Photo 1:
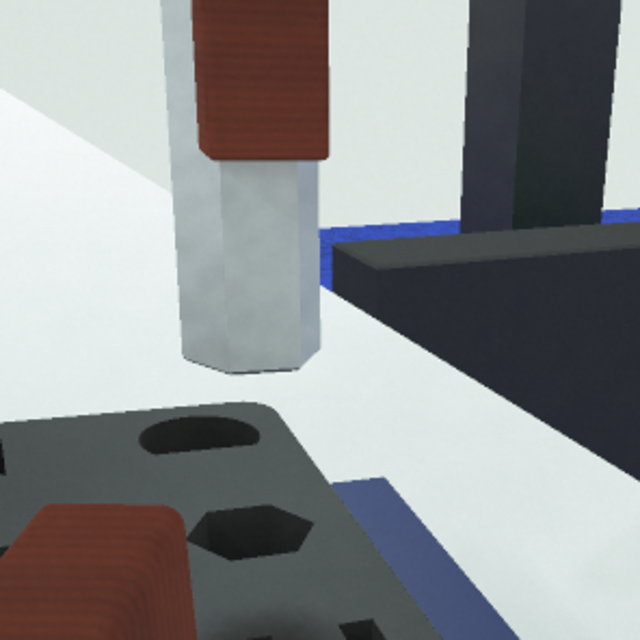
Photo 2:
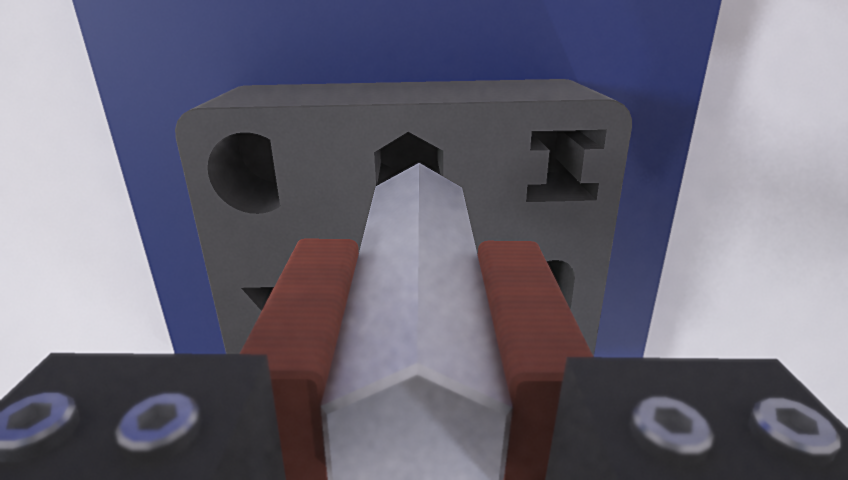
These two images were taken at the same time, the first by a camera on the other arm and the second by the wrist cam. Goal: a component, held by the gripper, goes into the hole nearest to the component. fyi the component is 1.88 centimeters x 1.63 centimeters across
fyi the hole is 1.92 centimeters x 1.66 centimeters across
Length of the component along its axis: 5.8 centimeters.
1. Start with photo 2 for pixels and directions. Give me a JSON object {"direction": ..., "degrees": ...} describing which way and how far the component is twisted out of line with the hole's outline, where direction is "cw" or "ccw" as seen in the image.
{"direction": "cw", "degrees": 2}

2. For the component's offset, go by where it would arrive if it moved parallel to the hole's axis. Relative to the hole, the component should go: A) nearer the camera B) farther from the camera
B

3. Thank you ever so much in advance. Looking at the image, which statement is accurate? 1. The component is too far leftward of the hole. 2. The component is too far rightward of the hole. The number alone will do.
2

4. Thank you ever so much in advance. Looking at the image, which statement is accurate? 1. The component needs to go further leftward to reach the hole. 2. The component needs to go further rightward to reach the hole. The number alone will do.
1
